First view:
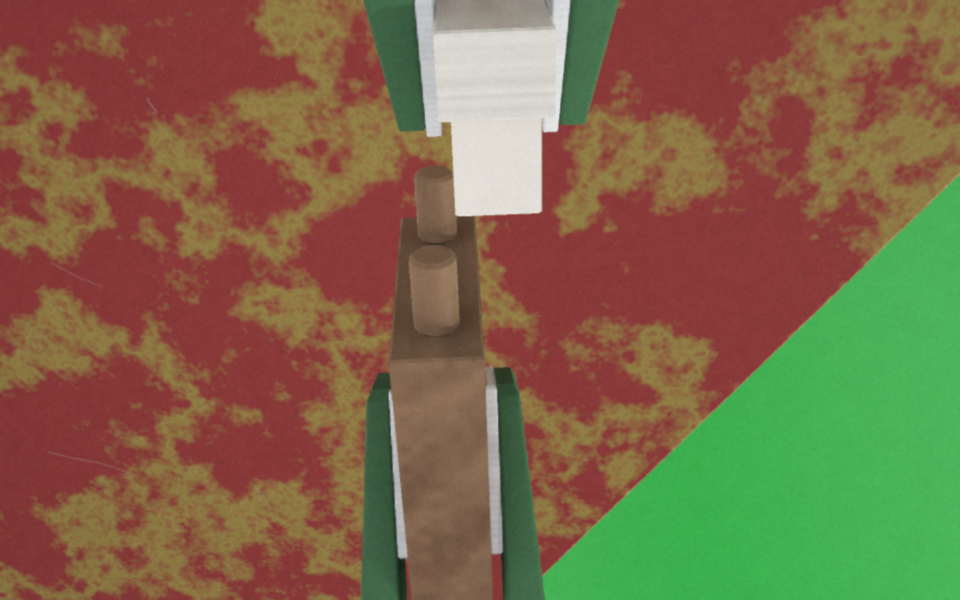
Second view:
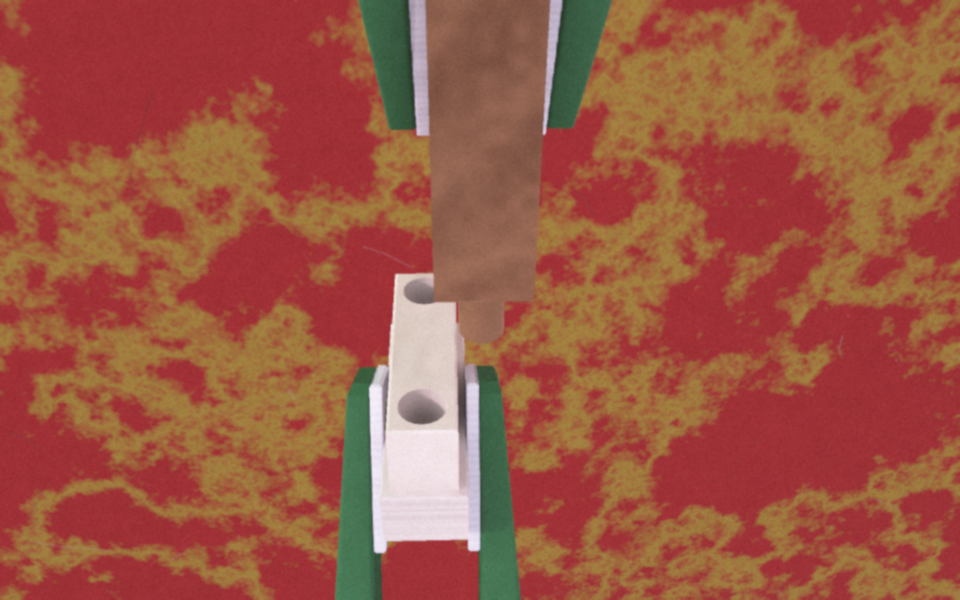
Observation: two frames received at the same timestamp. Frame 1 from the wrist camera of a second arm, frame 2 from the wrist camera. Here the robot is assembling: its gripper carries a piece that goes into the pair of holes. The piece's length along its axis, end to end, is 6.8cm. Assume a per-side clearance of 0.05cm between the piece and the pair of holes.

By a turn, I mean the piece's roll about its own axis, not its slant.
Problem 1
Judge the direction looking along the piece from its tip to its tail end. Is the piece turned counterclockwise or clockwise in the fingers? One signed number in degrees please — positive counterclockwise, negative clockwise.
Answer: 0
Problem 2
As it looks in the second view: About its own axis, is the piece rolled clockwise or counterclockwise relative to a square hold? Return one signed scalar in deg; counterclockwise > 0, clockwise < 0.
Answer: 0
